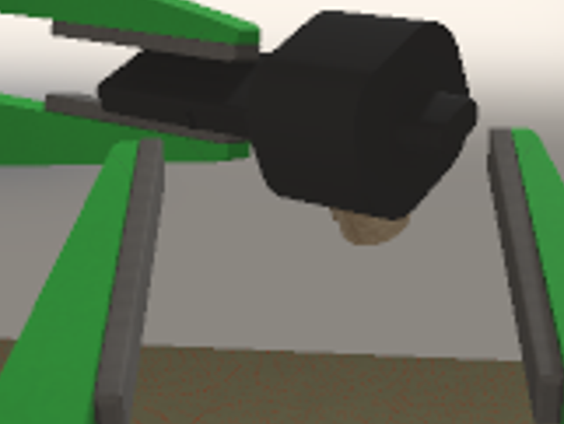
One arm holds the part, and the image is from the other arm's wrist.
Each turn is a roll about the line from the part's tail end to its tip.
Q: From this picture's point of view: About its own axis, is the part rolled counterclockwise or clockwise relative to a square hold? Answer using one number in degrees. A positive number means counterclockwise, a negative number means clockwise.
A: +31
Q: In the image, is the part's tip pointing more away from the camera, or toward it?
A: Toward
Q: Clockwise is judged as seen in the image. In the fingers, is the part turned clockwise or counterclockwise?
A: Counterclockwise
